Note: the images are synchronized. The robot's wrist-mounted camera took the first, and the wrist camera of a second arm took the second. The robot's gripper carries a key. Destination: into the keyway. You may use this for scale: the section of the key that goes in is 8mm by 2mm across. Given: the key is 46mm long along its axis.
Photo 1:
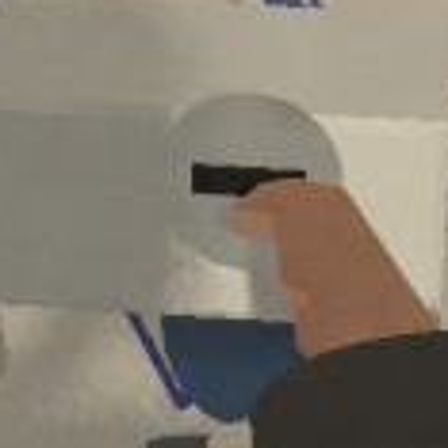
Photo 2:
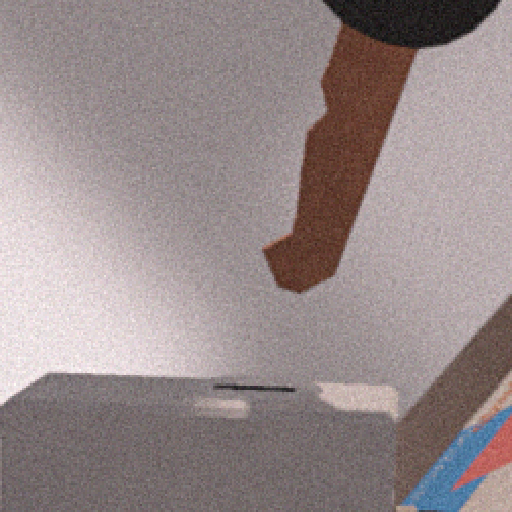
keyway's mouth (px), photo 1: (248, 181)
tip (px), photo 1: (279, 193)
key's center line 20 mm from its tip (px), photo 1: (354, 316)
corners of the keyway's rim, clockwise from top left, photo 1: (192, 163), (306, 169), (304, 200), (191, 193)
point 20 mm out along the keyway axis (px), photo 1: (220, 282)
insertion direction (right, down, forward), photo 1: [0.03, -0.33, 0.94]
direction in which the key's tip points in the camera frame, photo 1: [-0.28, -0.37, 0.88]
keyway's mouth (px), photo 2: (254, 388)
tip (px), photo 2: (288, 288)
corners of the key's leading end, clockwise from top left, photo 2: (277, 282), (298, 290), (299, 294), (277, 286)
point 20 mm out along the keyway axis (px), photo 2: (258, 191)
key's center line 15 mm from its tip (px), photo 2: (338, 149)
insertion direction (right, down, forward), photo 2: [-0.02, 0.98, 0.18]
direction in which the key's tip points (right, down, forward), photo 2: [-0.32, 0.91, 0.26]
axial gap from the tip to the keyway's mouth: 10.0 mm
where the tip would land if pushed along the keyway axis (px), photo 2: (285, 384)
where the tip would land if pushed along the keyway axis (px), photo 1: (290, 147)
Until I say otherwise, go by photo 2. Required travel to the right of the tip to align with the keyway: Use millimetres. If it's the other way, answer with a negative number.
-3.2
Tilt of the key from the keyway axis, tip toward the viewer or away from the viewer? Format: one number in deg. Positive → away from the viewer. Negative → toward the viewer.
5
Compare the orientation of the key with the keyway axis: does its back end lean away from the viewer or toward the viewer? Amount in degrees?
5° toward
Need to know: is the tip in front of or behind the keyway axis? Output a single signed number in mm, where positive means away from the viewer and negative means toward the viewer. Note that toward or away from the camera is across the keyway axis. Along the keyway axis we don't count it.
2.6
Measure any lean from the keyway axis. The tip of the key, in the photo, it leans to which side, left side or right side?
left
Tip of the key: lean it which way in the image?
Right
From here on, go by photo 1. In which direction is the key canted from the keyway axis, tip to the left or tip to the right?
left
